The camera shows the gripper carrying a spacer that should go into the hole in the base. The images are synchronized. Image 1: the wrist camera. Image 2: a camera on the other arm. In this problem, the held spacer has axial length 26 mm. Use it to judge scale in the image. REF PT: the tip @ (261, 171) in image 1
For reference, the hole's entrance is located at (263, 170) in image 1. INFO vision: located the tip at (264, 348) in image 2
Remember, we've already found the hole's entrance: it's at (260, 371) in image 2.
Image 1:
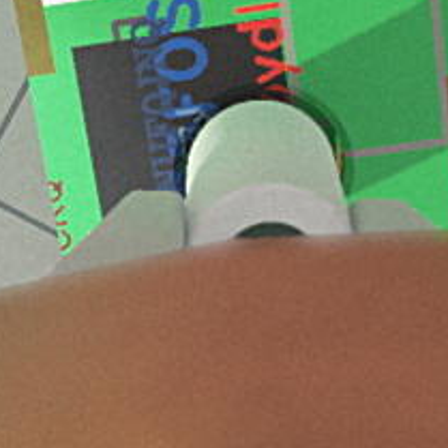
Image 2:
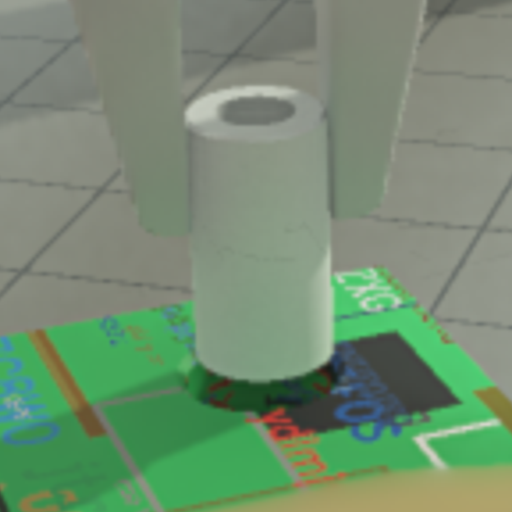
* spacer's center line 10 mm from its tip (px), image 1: (264, 205)
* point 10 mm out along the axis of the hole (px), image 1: (267, 203)
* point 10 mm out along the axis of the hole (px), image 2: (256, 282)
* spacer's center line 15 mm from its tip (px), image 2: (259, 212)
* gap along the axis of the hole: 2.9 mm
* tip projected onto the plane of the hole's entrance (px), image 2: (265, 374)
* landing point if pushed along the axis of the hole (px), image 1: (260, 162)
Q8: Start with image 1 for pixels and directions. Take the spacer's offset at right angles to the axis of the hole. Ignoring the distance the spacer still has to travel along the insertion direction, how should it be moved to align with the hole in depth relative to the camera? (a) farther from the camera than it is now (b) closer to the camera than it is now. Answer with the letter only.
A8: a
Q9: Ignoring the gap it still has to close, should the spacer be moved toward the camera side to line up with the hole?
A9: No
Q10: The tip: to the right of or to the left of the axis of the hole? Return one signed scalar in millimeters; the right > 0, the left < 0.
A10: -0.3
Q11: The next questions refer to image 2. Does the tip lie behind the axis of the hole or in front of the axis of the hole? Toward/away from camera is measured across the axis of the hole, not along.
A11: in front
